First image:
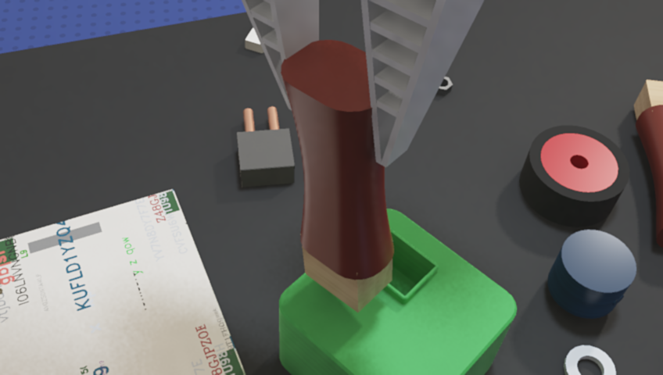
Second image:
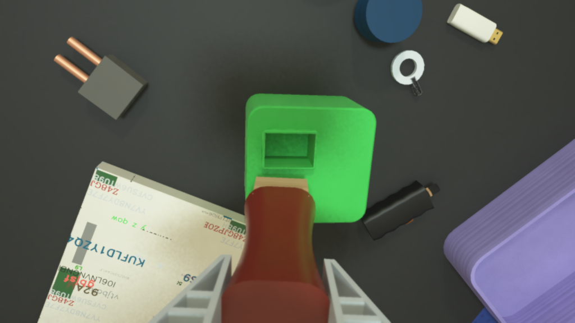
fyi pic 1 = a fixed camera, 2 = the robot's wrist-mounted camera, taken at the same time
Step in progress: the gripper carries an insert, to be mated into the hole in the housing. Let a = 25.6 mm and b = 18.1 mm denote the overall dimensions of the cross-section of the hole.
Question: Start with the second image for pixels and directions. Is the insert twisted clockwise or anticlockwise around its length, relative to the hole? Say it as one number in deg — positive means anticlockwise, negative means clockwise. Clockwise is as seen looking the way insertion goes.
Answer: 0

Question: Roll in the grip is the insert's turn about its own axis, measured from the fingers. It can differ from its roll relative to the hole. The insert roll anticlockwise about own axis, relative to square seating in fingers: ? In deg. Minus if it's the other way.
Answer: 0

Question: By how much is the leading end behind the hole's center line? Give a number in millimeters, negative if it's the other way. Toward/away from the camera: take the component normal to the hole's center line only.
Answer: 18.0

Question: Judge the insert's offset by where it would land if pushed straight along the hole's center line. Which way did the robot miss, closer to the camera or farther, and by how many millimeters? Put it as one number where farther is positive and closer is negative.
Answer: +18.0 mm

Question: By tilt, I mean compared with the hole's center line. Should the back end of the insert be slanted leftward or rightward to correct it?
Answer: It should be slanted rightward.

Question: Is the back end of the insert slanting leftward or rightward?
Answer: It slants leftward.

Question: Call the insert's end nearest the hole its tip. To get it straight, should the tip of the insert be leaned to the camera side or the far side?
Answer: Lean it 3° to the camera side.
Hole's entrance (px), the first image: [393, 259]
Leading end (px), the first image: [348, 278]
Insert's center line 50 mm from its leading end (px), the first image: [343, 181]
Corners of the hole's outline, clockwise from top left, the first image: [352, 254], [383, 226], [435, 265], [404, 296]
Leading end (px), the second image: [280, 193]
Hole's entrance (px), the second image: [289, 150]
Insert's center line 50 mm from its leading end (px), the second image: [278, 242]
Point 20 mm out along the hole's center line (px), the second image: [295, 163]
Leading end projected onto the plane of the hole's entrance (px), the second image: [279, 188]
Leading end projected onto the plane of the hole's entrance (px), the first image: [347, 287]

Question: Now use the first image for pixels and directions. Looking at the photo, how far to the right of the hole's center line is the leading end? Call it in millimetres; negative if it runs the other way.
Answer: -15.1

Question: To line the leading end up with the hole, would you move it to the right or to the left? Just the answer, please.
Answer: Right
